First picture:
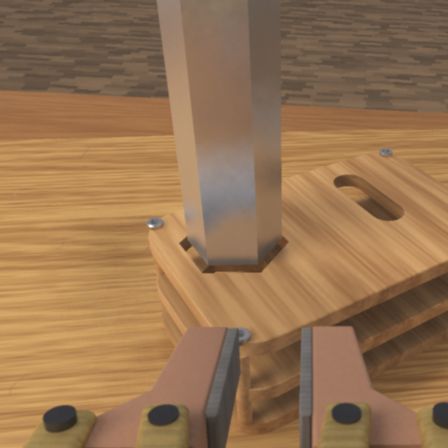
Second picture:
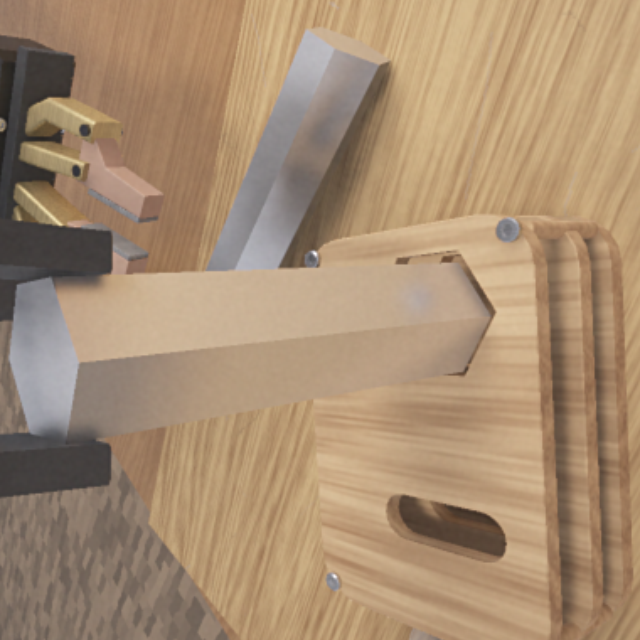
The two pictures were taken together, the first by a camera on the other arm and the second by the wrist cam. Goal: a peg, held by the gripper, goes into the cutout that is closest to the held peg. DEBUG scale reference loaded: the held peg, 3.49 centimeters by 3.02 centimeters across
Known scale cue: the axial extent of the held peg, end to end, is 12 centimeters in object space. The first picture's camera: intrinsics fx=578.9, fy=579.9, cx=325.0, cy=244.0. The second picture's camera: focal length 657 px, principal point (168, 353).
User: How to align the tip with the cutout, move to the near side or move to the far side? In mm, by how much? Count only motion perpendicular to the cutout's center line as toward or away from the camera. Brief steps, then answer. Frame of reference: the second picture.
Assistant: The second picture: tip at (433, 318), cutout at (429, 314)
The first picture: tip at (235, 239), cutout at (234, 242)
Let g be the gap along the axis, d the offset away from the second picture's camera, and s the offset downward in the second picture
s ≈ 1.2 mm
In the second picture it looks -0.9 mm out along the axis: 0.58 g + 0.81 d = -0.9
In the first picture it looks 1.2 mm out along the axis: 0.8 g - 0.53 d + 0.29 s = 1.2
Solving: g = 0.2 mm, d = -1.3 mm
So: 1.3 mm to the far side

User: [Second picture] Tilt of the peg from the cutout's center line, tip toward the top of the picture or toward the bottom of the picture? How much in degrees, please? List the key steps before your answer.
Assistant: Tip at (433, 318)
50 mm back along its center line: (307, 331)
If it were straight, that would be at (307, 332)
The difference has a component of 1.1 px toward the top of the picture
At about 4.04 px/mm, that's 1.1 / 4.04 = 0.3 mm
Its tail end leans asin(0.3 / 50) = 0° that way
So: 0°
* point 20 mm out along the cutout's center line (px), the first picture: (231, 196)
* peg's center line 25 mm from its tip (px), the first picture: (231, 181)
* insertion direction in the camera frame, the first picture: [-0.04, 0.80, 0.60]
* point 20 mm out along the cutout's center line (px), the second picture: (383, 319)
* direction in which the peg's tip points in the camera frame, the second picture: [0.84, -0.10, 0.54]
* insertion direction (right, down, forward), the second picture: [0.84, -0.10, 0.54]
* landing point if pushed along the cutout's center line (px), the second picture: (433, 318)
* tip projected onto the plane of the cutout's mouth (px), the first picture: (235, 239)
